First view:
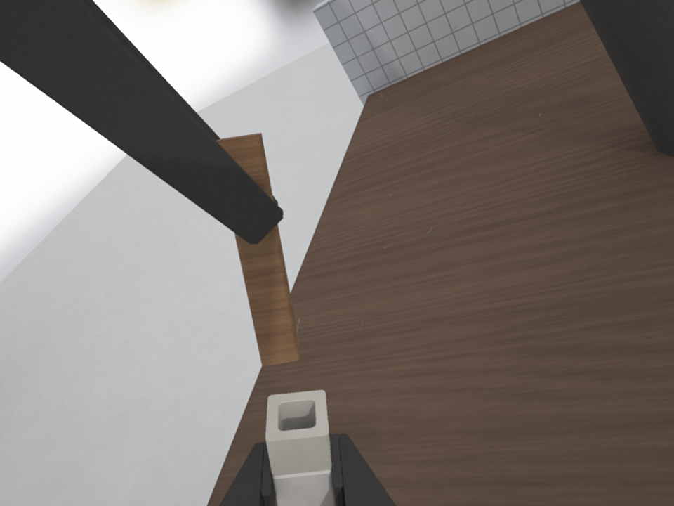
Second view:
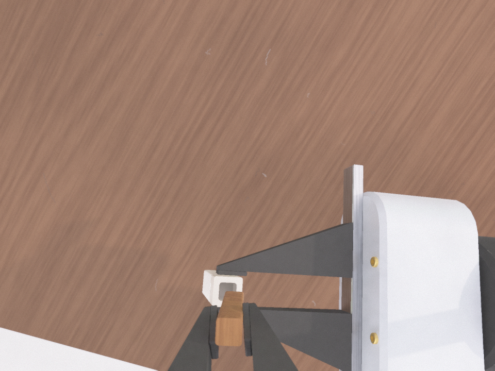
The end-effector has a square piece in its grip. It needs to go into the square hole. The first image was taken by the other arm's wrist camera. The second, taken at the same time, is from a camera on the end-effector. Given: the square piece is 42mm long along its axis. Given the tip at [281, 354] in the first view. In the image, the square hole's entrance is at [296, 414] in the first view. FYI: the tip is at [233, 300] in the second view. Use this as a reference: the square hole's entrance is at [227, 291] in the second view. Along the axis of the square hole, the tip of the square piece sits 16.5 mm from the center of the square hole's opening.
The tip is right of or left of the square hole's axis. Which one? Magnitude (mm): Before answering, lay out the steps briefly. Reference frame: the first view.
Tip at [281, 354], square hole at [296, 414]
Gap along the axis ≈ 16.5 mm
Pushed straight in, it lands at [289, 414]
Its miss has a component of 7.2 px left
Scale that way ≈ 4.77 px/mm
Offset = 7.2 / 4.77 = 1.5 mm
Answer: left, 1.5 mm
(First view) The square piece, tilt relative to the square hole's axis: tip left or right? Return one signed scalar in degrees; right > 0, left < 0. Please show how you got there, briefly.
Tip at [281, 354]
30 mm back along its center line: [252, 204]
If it were straight, that would be at [261, 213]
The difference has a component of 8.1 px left
At about 5.87 px/mm, that's 8.1 / 5.87 = 1.4 mm
Its tail end leans asin(1.4 / 30) = 3° that way, so its tip points right
Answer: 3
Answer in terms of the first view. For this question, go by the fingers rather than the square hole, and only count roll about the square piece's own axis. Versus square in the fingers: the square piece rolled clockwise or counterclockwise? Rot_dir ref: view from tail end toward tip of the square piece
clockwise
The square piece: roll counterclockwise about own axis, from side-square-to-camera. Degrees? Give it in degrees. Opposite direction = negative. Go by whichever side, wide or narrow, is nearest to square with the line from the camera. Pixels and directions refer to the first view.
-6
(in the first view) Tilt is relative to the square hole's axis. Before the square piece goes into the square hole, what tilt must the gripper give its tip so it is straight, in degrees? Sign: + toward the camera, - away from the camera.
-12°
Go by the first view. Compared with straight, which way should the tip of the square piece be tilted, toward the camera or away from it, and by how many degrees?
Away from the camera, 12°
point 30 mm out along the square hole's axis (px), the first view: [281, 295]
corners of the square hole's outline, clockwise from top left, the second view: [219, 282], [237, 283], [235, 301], [218, 300]
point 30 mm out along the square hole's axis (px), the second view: [241, 302]
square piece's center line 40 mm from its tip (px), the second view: [229, 330]
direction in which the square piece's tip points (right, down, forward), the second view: [0.00, 0.11, 0.99]
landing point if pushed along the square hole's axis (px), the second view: [227, 295]
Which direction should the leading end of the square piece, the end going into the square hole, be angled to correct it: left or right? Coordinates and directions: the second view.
left
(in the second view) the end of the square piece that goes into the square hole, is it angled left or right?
right
